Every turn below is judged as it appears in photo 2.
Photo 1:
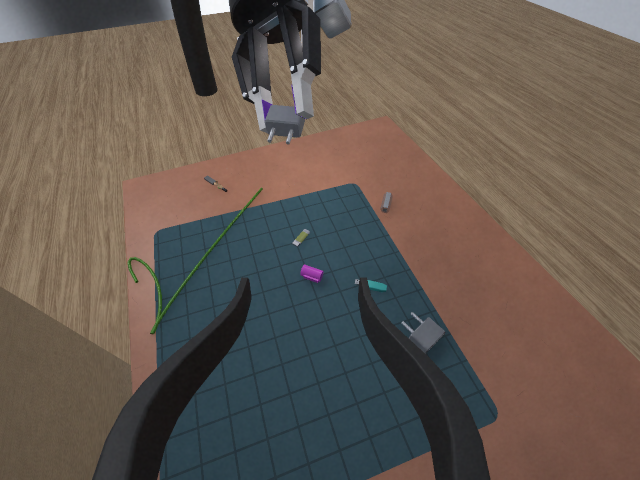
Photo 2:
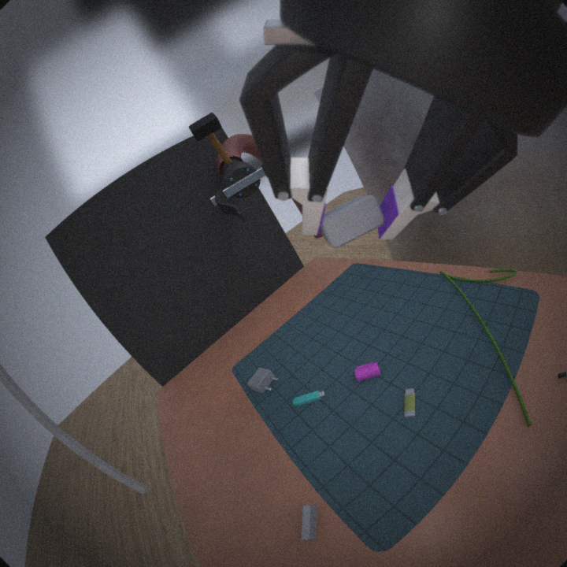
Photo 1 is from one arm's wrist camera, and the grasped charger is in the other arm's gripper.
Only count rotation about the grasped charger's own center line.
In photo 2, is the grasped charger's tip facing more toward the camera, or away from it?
Away
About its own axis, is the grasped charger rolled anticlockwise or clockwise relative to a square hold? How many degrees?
Anticlockwise, 30 deg
